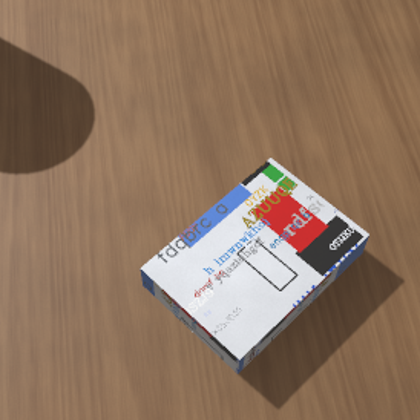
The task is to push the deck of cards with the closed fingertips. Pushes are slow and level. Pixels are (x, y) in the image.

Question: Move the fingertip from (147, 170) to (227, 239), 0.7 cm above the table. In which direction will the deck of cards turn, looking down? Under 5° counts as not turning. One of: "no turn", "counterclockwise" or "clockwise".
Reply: no turn
